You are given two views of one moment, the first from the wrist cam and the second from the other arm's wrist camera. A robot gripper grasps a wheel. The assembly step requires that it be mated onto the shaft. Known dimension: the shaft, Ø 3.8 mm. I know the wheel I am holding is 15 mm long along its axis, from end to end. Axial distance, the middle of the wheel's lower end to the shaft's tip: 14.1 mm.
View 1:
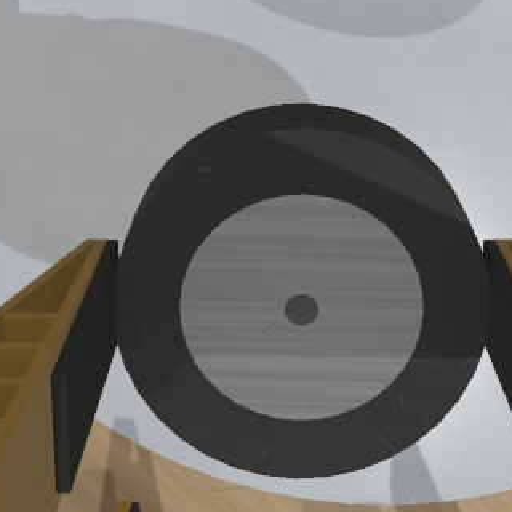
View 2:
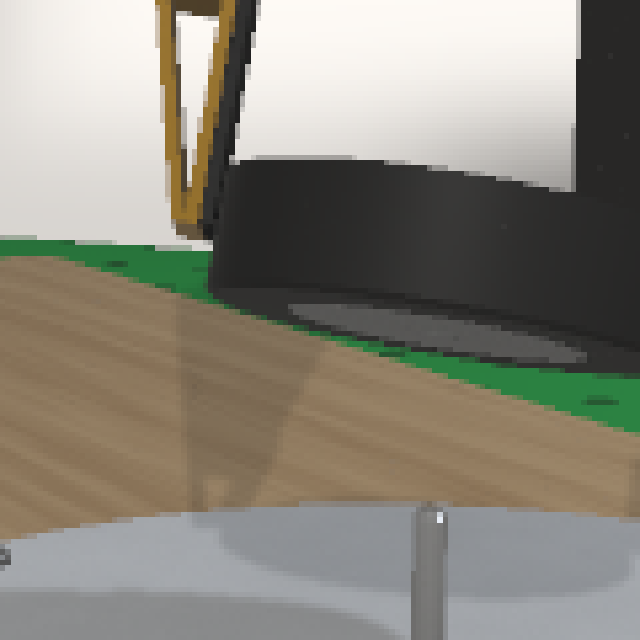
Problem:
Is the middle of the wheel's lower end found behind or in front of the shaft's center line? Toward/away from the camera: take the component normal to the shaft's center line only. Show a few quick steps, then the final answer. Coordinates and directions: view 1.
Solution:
View 1: leading end at [299, 269], shaft at [305, 330]
View 2: leading end at [436, 333], shaft at [430, 507]
Let g be the gap along the axis, d the offset away from view 1's camera, and s the offset to the right in view 1
s ≈ -3.2 mm
In view 1 it looks -9.6 mm out along the axis: 0.71 g + 0.71 d + 0.01 s = -9.6
In view 2 it looks 21.4 mm out along the axis: 0.96 g - 0.28 d - 0.03 s = 21.4
Solving: g = 14.1 mm, d = -27.6 mm
Answer: In front

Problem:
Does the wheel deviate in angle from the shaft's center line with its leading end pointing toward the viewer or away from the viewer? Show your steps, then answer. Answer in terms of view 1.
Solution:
Leading end at [299, 269]
10 mm back along its center line: [300, 295]
If it were straight, that would be at [290, 310]
The difference has a component of 14.8 px toward the viewer
At about 4.68 px/mm, that's 14.8 / 4.68 = 3.2 mm
Its back end leans asin(3.2 / 10) = 19° that way, so its leading end points away from the viewer
Answer: Away

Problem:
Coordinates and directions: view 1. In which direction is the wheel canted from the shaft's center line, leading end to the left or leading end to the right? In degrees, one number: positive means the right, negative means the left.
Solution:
-6
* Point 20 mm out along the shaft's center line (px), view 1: [289, 412]
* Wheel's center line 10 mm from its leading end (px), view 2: [450, 253]
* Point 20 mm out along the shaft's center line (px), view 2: [434, 332]
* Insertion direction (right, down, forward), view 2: [0.00, 0.96, 0.27]
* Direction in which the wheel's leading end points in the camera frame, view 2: [-0.17, 0.98, -0.02]
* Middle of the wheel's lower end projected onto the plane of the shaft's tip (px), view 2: [433, 444]
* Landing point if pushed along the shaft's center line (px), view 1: [310, 217]

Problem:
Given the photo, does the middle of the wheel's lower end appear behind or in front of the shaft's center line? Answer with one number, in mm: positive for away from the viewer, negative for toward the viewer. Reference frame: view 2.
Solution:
27.7
